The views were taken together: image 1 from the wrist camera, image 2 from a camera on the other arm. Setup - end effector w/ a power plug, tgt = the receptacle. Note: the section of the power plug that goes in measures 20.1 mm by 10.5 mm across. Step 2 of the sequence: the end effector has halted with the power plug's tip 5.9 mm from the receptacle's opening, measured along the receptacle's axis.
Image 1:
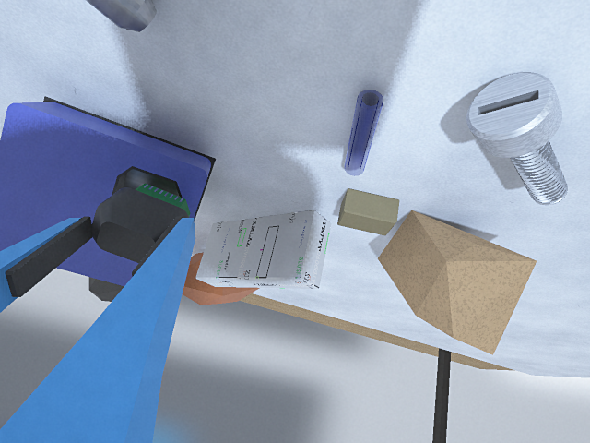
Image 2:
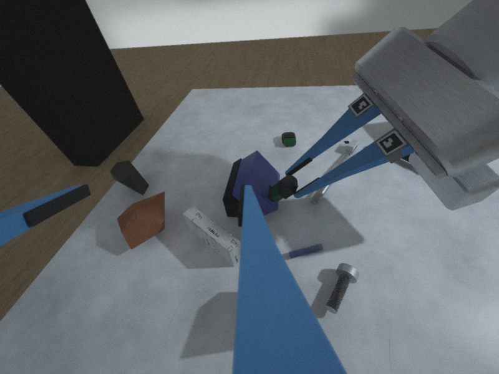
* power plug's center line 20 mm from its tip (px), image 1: [140, 227]
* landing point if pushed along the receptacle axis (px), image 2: [270, 196]
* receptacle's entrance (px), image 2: [271, 194]
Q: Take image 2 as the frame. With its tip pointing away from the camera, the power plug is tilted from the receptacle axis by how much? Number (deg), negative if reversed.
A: +1
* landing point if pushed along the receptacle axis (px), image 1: [164, 200]
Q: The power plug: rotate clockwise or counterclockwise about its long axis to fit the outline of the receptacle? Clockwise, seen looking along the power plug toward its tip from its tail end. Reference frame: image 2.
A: counterclockwise
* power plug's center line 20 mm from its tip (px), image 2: [287, 186]
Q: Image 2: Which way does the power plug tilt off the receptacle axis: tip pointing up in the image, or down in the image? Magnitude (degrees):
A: 10 degrees down
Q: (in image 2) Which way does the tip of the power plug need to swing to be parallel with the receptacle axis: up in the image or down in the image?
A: up
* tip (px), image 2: [274, 195]
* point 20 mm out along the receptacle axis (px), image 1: [136, 205]
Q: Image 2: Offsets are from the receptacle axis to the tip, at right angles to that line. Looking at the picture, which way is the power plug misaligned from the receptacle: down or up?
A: Down
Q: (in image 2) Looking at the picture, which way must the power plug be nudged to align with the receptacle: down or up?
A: Up
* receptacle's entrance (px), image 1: [149, 191]
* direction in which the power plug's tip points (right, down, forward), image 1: [0.00, -0.38, 0.93]
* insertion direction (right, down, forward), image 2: [-0.74, 0.37, 0.56]
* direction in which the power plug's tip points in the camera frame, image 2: [-0.66, 0.52, 0.55]
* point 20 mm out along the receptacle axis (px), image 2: [285, 187]
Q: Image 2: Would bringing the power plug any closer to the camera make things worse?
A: Yes
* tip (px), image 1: [161, 204]
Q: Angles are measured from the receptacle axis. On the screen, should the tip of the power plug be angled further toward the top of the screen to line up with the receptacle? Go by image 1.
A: No
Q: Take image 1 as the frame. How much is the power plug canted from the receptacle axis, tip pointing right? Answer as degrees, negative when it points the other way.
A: +8
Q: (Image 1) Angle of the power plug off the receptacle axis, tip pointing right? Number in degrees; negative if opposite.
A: +8
